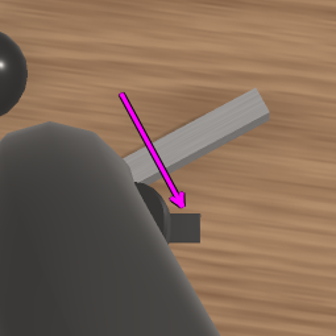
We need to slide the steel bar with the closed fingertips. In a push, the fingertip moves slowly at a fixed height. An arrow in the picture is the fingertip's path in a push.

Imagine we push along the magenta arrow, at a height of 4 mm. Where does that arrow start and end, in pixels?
From (121, 94) to (181, 205)

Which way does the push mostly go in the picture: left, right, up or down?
down

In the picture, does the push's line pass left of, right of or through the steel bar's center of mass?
Left of it

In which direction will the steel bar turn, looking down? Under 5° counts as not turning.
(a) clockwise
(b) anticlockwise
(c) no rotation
b
